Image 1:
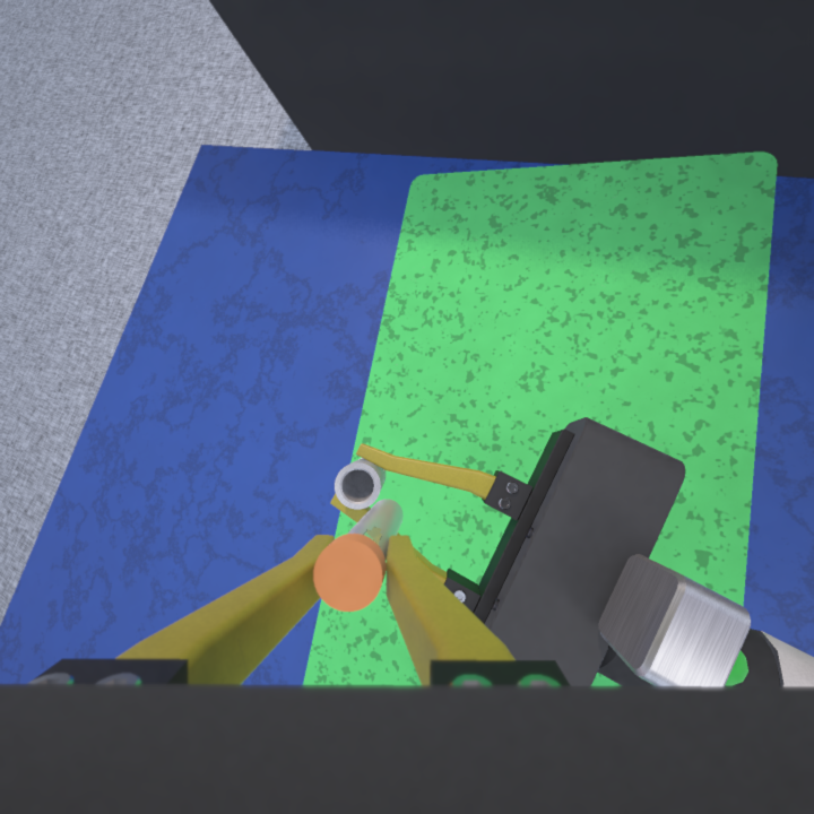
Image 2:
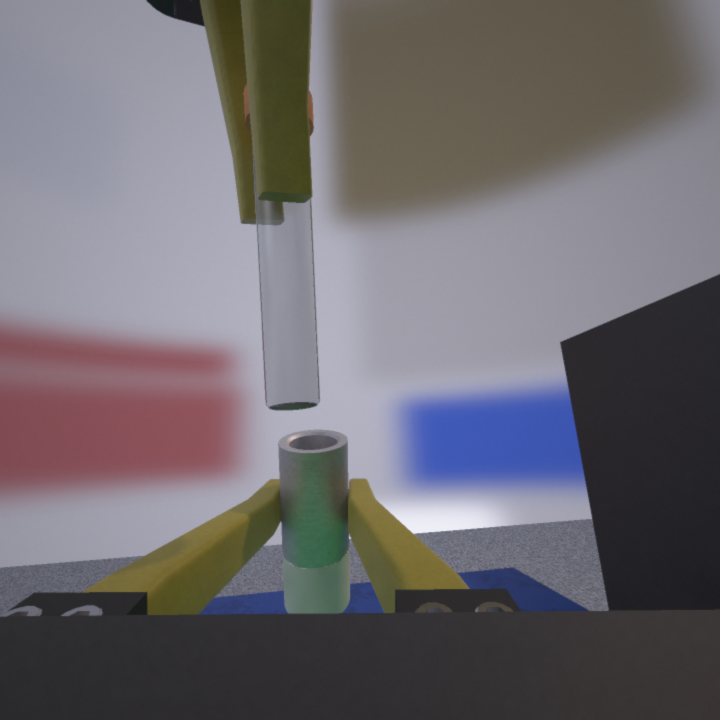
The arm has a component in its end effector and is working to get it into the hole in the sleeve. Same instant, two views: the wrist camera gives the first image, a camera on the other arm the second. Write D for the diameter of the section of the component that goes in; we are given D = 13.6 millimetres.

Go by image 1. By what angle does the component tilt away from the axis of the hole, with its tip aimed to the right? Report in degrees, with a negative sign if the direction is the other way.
4.4

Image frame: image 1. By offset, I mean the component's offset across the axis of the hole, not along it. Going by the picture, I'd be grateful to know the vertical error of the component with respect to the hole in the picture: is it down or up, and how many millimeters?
Down, 10.2 mm

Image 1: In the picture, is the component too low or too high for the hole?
It's too low in the picture.
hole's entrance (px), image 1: [357, 485]
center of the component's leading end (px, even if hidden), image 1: [387, 515]
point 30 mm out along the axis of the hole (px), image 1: [348, 495]
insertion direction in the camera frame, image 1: [0.00, 0.07, 1.00]
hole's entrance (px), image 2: [313, 440]
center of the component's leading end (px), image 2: [293, 406]
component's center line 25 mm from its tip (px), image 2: [288, 306]
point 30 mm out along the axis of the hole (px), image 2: [310, 341]
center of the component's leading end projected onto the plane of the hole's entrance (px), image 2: [295, 463]
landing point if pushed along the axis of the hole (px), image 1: [388, 508]
